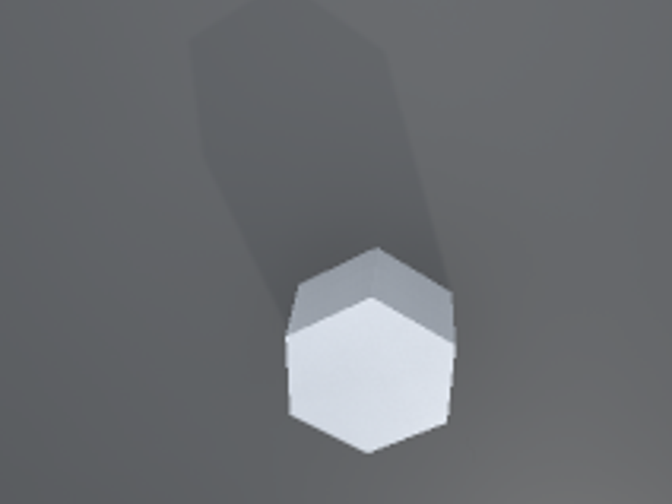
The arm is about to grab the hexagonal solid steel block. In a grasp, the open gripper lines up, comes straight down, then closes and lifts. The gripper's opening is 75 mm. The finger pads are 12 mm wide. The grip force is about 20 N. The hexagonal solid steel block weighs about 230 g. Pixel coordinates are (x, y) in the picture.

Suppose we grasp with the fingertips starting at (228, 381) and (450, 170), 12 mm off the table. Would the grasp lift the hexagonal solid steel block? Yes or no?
No
